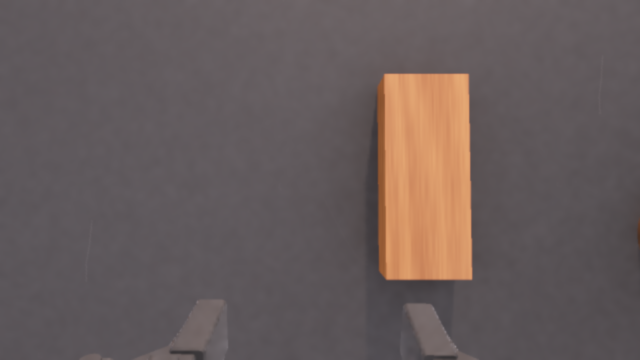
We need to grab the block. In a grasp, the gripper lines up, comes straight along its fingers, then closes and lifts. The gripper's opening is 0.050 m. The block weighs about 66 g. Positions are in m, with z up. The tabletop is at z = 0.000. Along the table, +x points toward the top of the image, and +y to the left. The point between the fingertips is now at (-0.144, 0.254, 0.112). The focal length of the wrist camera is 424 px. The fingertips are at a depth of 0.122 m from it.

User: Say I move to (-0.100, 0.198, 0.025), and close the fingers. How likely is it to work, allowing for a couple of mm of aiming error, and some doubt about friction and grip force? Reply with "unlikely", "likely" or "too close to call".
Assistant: too close to call

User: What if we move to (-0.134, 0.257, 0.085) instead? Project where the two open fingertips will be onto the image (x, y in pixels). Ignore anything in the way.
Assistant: (236, 271) and (377, 273)
